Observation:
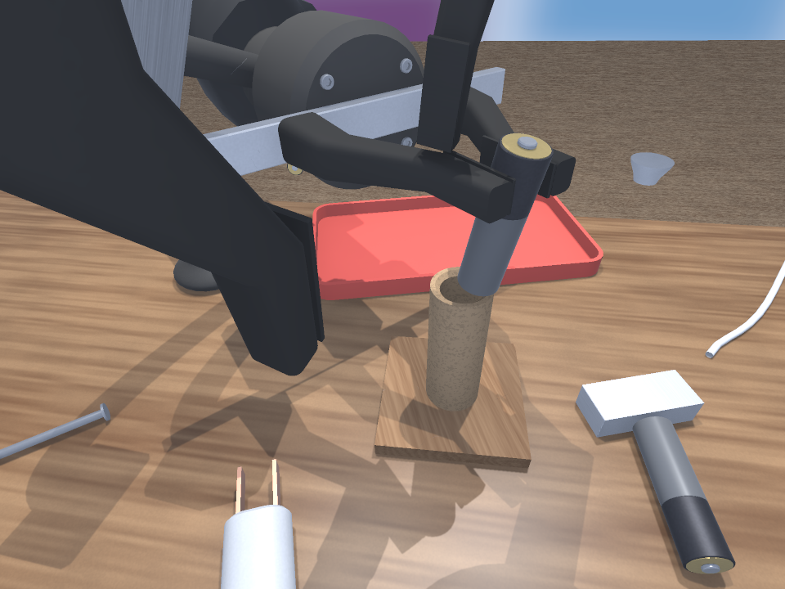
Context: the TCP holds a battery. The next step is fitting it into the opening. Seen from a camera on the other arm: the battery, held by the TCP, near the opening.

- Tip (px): (477,281)
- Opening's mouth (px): (462,285)
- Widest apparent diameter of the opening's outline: 45 px
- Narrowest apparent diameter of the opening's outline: 28 px
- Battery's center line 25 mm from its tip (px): (498,222)
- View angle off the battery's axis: 48°
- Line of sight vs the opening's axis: 51°
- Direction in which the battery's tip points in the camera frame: [-0.10, 0.69, 0.71]
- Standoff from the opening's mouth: 6 mm
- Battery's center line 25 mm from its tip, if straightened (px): (486,217)
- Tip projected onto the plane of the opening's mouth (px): (476,294)
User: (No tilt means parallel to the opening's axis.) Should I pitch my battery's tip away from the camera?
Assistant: No.
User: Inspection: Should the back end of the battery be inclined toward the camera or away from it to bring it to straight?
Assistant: The back end should be inclined 5° away from the camera.
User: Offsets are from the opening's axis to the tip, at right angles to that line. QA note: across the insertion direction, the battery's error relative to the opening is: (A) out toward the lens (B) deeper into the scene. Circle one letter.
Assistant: A
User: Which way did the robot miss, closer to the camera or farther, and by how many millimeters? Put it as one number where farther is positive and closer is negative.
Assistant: -4 mm
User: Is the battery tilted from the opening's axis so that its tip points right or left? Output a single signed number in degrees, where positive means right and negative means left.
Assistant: -9
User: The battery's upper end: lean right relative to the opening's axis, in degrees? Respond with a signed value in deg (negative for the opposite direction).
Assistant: 9
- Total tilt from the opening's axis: 10°
